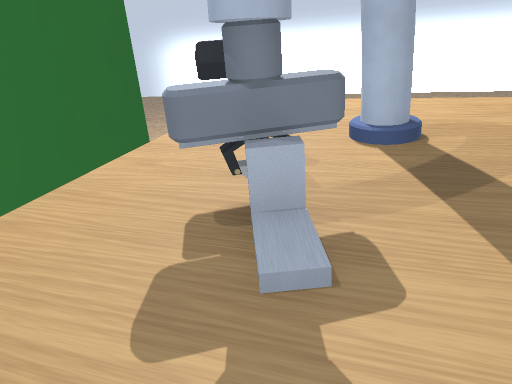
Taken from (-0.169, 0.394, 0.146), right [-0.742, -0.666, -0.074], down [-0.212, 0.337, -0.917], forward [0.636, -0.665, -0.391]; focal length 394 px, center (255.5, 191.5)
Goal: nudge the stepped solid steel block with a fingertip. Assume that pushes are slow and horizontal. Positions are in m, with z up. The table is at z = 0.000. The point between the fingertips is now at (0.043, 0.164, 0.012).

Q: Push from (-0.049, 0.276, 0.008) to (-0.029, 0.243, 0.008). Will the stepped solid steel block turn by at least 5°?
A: No.
